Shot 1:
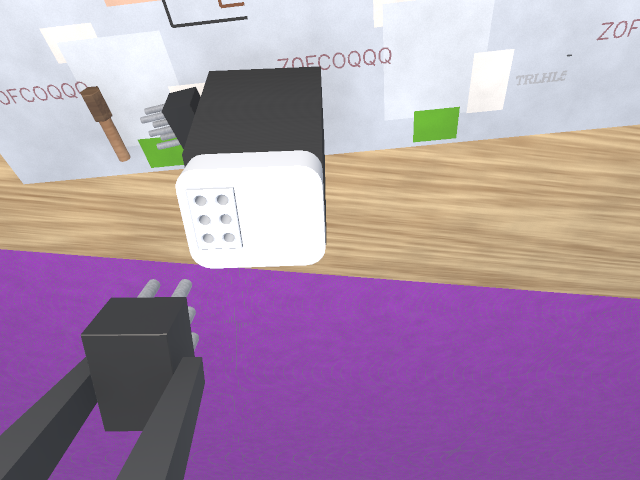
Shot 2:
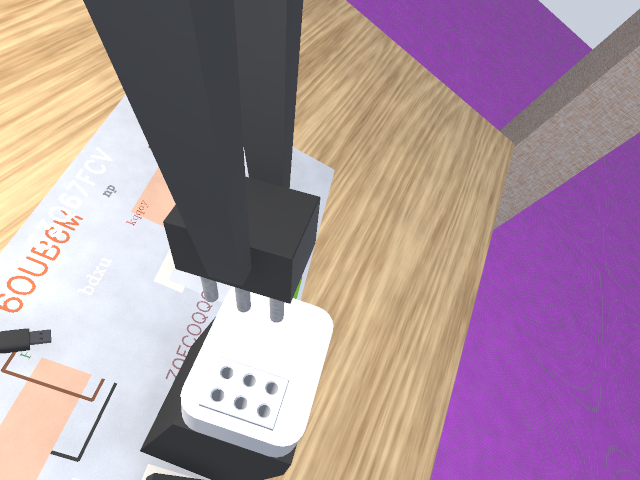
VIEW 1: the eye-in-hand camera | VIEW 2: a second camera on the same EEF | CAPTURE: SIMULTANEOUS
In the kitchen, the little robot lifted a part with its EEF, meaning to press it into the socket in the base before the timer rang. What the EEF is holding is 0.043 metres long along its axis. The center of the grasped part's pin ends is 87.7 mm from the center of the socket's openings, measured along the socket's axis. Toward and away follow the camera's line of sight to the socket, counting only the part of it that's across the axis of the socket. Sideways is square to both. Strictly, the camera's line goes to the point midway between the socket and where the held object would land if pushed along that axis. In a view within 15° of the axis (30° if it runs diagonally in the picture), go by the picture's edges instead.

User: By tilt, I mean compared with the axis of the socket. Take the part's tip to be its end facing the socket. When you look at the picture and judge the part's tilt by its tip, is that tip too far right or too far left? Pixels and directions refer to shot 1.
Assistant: The tip is too far right.

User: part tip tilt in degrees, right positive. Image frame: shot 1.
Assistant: 3.0

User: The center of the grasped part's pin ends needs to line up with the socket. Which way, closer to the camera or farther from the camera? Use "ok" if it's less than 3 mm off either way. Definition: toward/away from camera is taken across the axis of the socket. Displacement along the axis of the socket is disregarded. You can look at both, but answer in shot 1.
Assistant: Farther

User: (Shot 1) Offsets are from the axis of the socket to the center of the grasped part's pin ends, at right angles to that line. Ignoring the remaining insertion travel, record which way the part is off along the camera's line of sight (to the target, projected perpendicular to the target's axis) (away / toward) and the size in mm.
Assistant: Toward, 7.7 mm

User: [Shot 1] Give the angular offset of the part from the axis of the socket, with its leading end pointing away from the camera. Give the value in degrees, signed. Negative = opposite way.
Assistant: 7.6

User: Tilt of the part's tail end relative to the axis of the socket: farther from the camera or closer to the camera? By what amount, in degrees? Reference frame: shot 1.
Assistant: 7.6 degrees closer
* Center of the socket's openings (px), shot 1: (214, 220)
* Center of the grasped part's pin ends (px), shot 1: (174, 311)
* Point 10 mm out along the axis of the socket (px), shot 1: (211, 229)
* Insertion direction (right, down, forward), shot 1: [-0.01, -0.52, 0.85]
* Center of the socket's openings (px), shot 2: (245, 391)
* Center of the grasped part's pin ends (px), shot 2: (250, 292)
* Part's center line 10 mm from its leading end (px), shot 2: (249, 276)
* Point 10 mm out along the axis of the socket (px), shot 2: (247, 384)
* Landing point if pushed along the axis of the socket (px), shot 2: (234, 381)
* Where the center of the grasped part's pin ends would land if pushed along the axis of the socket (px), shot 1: (218, 209)

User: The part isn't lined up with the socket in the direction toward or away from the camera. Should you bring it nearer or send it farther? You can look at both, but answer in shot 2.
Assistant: Nearer

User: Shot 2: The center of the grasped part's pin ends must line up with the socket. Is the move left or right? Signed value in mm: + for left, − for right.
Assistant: -6.6

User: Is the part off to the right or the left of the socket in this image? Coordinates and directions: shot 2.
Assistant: The left
